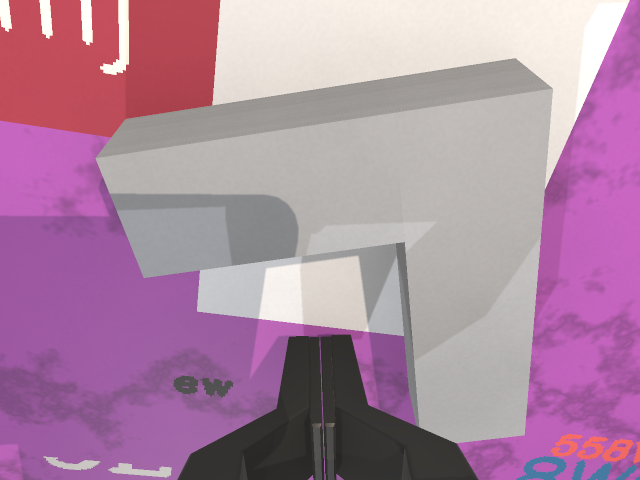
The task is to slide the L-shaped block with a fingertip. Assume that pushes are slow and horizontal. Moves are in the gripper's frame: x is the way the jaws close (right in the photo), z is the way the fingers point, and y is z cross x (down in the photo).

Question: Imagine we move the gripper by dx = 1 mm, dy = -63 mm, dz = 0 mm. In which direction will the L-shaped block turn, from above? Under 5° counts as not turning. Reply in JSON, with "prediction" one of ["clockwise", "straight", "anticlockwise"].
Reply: {"prediction": "clockwise"}

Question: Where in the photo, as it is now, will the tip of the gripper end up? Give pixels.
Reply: (316, 115)

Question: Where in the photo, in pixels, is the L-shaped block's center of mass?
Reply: (394, 245)
